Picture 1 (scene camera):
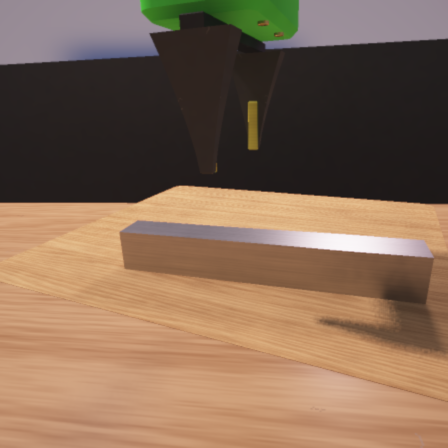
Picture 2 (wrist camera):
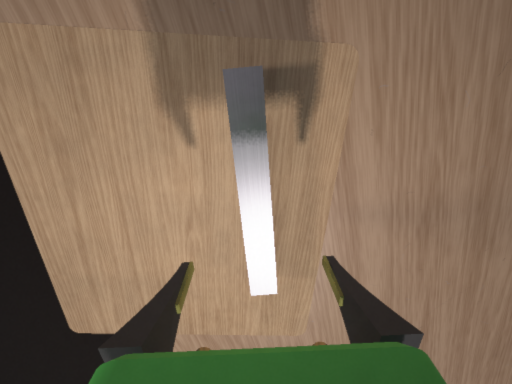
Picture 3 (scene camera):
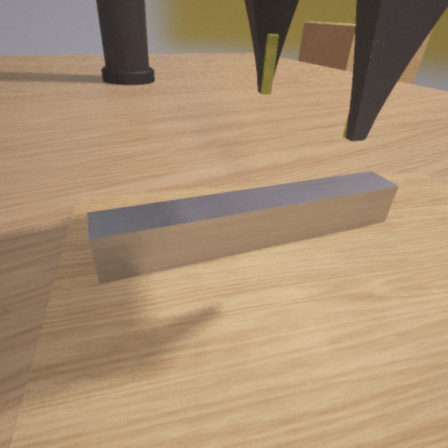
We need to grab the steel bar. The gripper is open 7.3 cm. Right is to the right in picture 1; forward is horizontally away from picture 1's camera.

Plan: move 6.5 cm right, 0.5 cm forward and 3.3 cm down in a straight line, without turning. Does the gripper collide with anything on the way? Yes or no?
No
